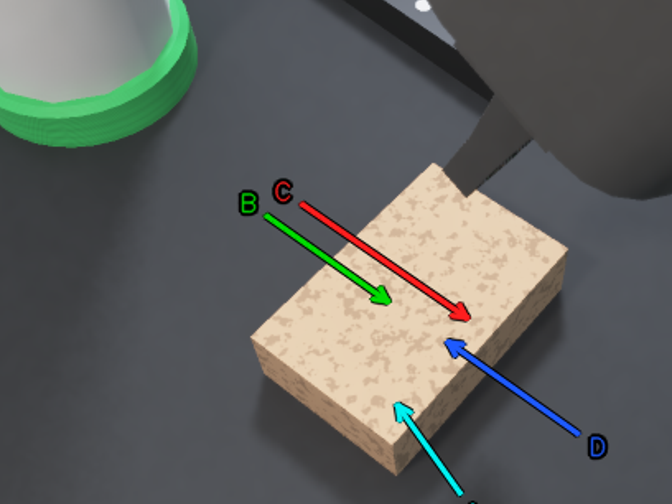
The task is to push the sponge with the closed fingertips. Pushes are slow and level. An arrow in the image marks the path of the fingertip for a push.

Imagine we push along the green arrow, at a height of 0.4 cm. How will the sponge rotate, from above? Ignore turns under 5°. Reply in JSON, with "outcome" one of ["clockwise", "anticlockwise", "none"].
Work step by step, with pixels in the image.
The push goes from (266, 215) to (387, 301).
In the image, it goes mostly right.
The center of mass is at (415, 311). Projected to the push's height, it's at (416, 323).
The push's line passes through the center of mass.
Pushing right, through the center of mass, slides it with almost no turn.
Answer: {"outcome": "none"}
